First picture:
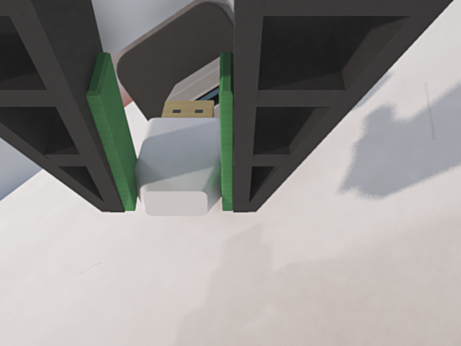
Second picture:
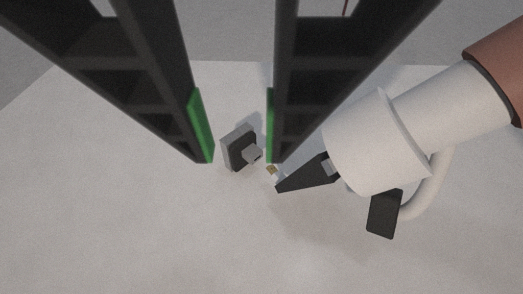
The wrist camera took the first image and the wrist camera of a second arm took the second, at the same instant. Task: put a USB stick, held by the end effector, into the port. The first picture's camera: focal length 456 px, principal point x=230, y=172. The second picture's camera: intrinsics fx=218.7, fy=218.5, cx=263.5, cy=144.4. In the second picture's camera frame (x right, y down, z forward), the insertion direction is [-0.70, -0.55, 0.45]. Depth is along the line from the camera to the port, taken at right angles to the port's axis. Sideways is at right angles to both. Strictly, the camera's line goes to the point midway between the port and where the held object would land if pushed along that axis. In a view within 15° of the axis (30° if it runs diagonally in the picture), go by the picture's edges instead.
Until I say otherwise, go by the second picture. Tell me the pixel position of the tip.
x=269, y=166
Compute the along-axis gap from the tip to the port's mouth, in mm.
21.5
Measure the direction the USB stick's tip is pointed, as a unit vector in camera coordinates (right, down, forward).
[-0.62, -0.72, 0.33]
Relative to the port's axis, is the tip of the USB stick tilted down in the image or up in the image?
Up
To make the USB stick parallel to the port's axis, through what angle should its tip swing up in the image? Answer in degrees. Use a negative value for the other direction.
-10
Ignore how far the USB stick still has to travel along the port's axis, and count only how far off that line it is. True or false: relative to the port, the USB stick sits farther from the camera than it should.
False
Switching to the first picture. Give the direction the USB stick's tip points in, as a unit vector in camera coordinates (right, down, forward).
[0.00, -0.59, 0.80]
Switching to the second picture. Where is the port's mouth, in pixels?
x=257, y=158
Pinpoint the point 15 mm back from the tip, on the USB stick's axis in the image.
x=276, y=175
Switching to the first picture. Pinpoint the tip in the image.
x=190, y=108
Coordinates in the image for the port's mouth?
x=207, y=101
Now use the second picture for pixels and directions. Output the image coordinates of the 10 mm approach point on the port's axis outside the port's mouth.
x=262, y=162
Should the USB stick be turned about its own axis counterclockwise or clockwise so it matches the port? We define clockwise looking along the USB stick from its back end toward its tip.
Counterclockwise
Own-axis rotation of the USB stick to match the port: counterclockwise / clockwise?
Counterclockwise
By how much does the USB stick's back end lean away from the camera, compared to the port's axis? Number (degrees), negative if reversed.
8
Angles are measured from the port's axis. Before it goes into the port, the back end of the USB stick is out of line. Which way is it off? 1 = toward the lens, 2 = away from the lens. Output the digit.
2
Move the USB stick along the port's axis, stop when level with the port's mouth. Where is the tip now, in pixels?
x=257, y=156
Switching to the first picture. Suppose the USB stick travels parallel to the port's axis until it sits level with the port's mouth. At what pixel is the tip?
x=197, y=88
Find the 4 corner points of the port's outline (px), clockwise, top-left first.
x=185, y=105, x=220, y=84, x=228, y=97, x=194, y=118
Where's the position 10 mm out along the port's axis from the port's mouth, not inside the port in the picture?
x=204, y=110
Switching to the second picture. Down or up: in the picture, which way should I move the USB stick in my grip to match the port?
down
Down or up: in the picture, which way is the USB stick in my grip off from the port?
up
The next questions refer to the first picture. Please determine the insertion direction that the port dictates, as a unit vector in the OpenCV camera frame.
[0.02, -0.40, 0.91]
